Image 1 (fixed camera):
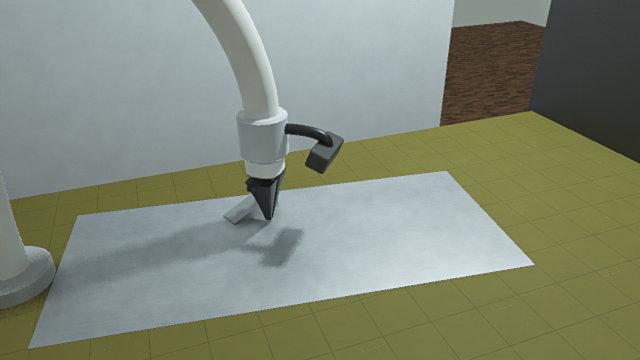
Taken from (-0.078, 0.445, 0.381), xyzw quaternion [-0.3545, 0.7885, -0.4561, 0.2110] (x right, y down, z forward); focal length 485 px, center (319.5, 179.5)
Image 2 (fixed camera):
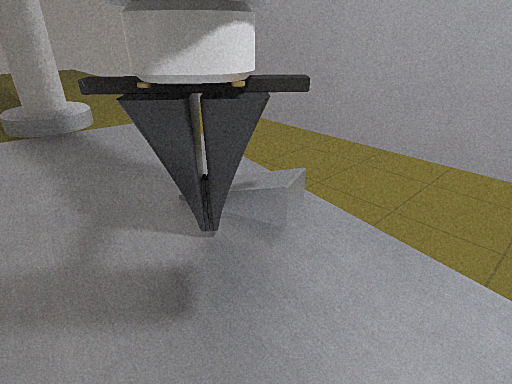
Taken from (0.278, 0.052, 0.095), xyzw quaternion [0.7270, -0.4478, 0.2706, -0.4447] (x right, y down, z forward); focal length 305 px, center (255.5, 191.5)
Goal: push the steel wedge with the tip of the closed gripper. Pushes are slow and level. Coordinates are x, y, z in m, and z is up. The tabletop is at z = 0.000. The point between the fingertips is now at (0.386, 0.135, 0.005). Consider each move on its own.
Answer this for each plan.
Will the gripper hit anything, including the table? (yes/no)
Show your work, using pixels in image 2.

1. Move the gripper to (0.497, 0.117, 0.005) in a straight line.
Path of the gripper's tip: (210, 227) to (309, 162)
Height above the table: 0.005 m to 0.005 m
After 0.016 m, a finger hits the steel wedge at (242, 190).
Answer: yes

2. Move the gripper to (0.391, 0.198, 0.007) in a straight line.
Path of the gripper's tip: (210, 227) to (129, 195)
Height above the table: 0.005 m to 0.007 m
Nothing is in the way.
Answer: no
